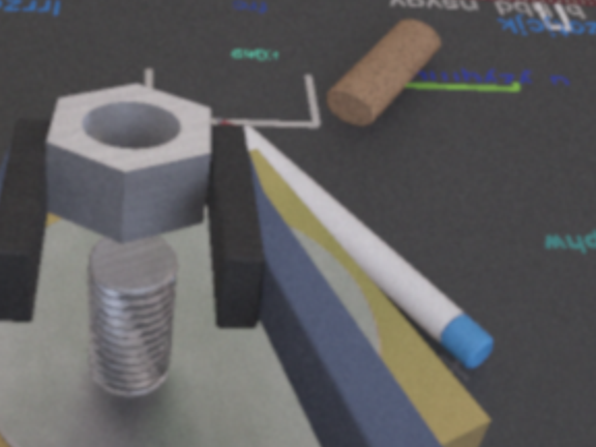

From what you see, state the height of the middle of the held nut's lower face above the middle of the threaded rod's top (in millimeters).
11.5 mm
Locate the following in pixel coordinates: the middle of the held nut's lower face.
(128, 195)
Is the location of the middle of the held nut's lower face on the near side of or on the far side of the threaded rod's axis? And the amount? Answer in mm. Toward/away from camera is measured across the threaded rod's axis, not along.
far side, 3.7 mm
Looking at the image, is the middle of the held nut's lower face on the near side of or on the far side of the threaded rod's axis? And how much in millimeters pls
far side, 3.7 mm
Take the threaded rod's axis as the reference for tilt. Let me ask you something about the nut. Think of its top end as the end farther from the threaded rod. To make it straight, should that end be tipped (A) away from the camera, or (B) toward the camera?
B
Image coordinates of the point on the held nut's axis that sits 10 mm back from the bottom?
(130, 143)
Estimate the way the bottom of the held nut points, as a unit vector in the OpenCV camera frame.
[-0.03, 0.90, 0.43]
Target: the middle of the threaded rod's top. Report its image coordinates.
(133, 258)
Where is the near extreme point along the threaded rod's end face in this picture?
(132, 289)
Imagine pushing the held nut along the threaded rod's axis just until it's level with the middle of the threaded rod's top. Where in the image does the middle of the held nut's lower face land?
(126, 243)
